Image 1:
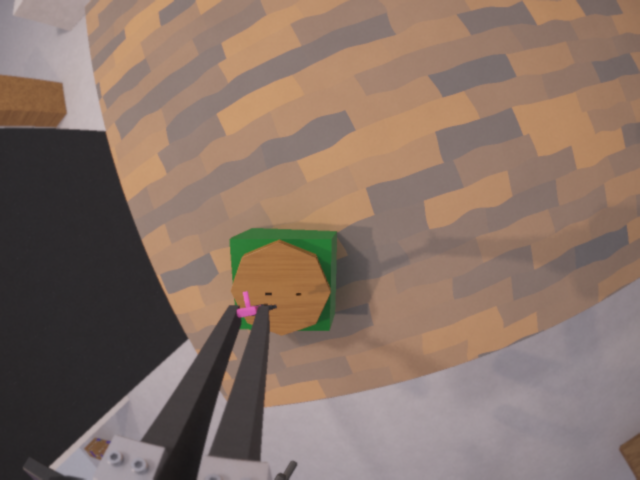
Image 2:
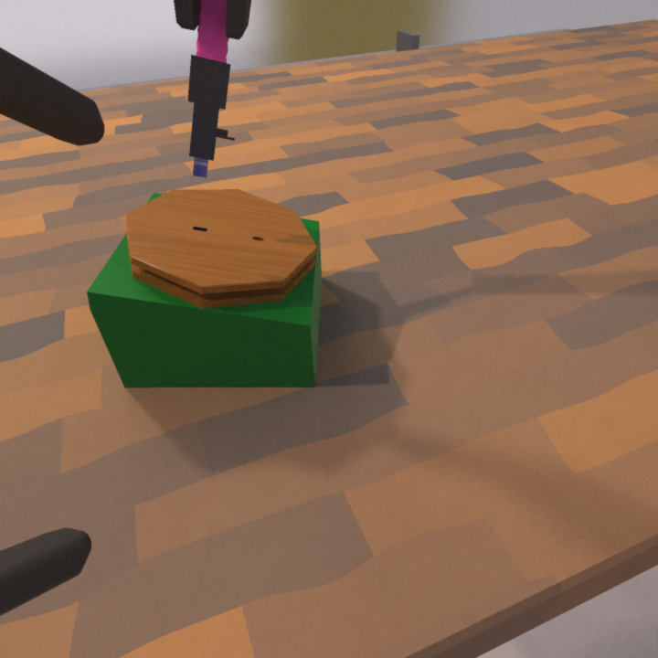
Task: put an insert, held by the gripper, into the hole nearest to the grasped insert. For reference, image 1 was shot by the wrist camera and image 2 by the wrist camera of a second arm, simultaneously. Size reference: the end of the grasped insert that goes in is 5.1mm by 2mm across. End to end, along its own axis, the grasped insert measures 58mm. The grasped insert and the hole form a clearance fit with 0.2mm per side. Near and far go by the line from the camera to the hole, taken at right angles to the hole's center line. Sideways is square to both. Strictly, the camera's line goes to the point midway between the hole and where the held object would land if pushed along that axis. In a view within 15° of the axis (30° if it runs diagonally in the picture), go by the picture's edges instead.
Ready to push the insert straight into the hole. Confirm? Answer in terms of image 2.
No. Swing the insert's rear end 5° left and 24° to the near side, pivoting on its leading end. Turn it 12° clockwise, as seen from its rear end. Move the insert 1.6 mm to the far side. Then push it straight in.
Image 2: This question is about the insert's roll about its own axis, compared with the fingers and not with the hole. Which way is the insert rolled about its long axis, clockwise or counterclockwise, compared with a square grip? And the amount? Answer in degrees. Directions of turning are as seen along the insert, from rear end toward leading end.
Unclear from this view: probably between 2° counterclockwise and 35° counterclockwise. A closer look or another angle would help.
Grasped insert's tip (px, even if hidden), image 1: (264, 308)
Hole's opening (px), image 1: (268, 294)
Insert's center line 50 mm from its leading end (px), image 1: (249, 311)
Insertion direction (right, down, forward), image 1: [0.00, -0.23, 0.97]
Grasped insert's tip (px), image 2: (199, 176)
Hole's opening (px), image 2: (200, 229)
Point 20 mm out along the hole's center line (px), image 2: (200, 182)
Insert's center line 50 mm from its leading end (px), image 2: (214, 24)
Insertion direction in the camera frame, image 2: [-0.18, 0.75, 0.64]
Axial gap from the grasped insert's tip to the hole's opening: 22.9 mm
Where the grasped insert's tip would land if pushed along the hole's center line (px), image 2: (199, 231)
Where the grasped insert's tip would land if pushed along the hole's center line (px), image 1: (268, 296)
